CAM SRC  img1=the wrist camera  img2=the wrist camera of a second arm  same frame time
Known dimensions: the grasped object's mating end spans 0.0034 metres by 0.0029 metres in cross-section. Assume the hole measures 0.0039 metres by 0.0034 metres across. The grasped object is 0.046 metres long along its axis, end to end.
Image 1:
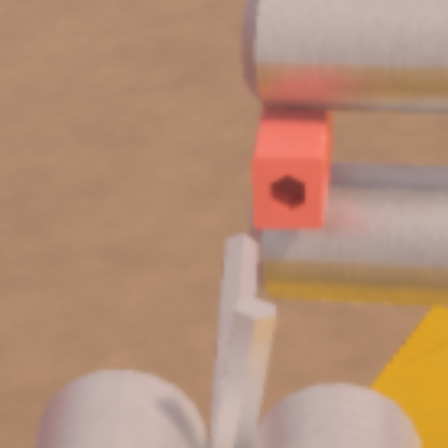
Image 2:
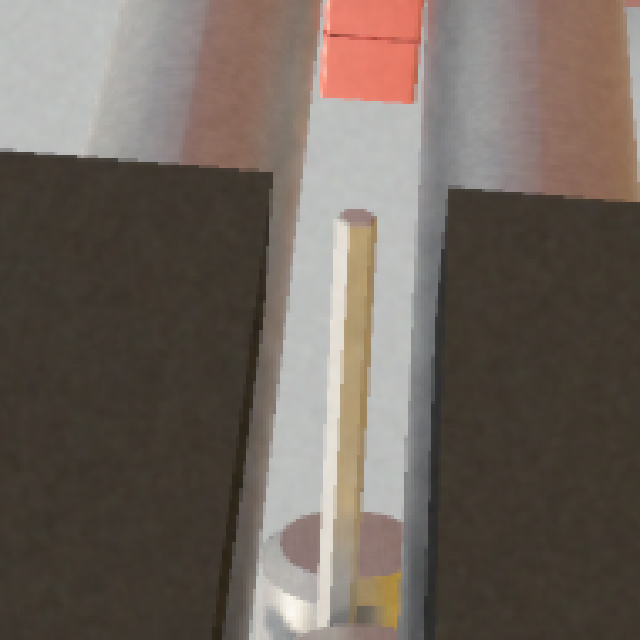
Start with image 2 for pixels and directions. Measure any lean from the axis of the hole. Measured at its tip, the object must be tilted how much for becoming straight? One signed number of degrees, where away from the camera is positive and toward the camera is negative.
-3°
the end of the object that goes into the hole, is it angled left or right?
left
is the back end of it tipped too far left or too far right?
right
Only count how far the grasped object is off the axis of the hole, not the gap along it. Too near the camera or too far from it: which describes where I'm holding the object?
Too far from it.
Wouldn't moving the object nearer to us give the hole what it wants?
Yes
